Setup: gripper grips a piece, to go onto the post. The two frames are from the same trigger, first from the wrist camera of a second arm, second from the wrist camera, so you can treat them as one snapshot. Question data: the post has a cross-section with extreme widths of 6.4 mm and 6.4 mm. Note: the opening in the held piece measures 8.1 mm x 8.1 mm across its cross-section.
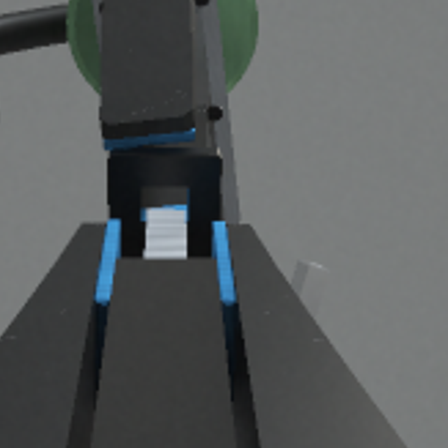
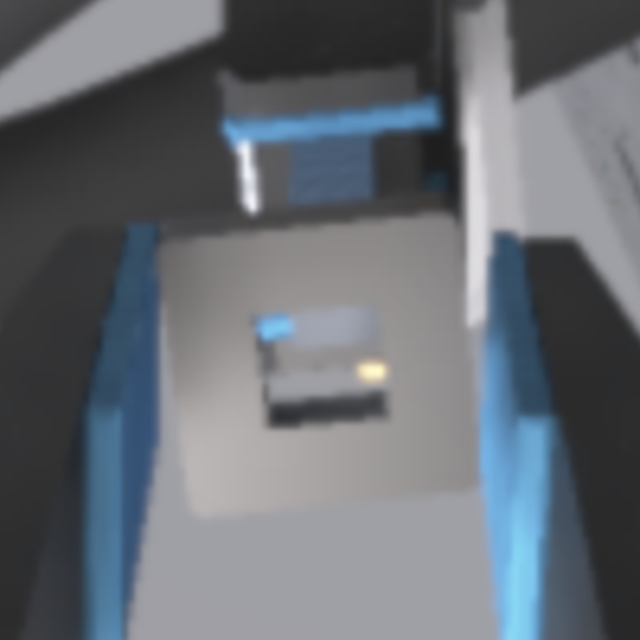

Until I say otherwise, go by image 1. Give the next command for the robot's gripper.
Shift the piece 0.6 mm to the far side. Then guide it straight on.

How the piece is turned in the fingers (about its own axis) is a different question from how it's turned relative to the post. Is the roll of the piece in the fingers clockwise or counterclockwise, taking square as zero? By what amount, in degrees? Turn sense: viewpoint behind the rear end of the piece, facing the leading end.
counterclockwise, 7°
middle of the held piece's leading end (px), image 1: (164, 209)
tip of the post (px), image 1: (166, 227)
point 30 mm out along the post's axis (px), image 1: (167, 174)
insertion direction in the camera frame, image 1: [0.02, 0.29, -0.96]
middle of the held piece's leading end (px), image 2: (322, 340)
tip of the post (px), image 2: (333, 303)
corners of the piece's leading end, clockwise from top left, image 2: (158, 218), (454, 188), (481, 459), (194, 488)
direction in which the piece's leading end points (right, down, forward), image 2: [-0.02, -0.30, 0.95]
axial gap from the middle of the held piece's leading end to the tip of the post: 7.5 mm
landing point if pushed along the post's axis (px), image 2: (323, 299)
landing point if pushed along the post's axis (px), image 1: (164, 223)
